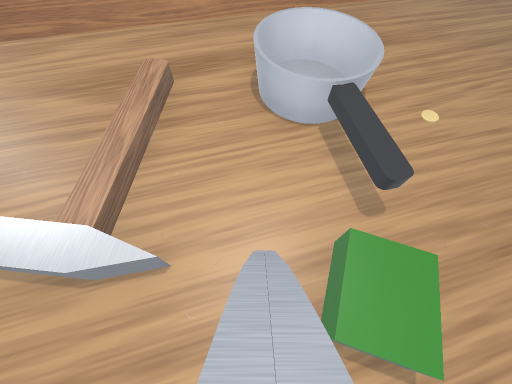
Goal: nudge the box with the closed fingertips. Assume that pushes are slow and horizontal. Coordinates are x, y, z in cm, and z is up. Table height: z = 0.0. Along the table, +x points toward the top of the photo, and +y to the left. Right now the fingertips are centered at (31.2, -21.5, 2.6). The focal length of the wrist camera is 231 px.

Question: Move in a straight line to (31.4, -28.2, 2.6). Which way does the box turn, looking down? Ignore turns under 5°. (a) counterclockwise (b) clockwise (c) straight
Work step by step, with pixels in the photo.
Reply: The push goes from (264, 252) to (362, 250).
In the photo, it goes mostly right.
The center of mass is at (377, 296). Projected to the push's height, it's at (384, 294).
The push's line passes above the center of mass.
Pushing right, above the center of mass, turns it clockwise.
Answer: b

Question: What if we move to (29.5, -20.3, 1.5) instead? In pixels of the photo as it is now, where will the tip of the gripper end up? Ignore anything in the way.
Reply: (246, 281)

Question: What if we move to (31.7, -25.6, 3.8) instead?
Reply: (328, 241)

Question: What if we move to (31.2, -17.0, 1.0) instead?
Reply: (201, 257)

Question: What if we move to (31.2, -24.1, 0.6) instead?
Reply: (297, 259)

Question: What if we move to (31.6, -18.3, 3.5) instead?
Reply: (216, 242)

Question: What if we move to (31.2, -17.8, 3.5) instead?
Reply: (207, 249)
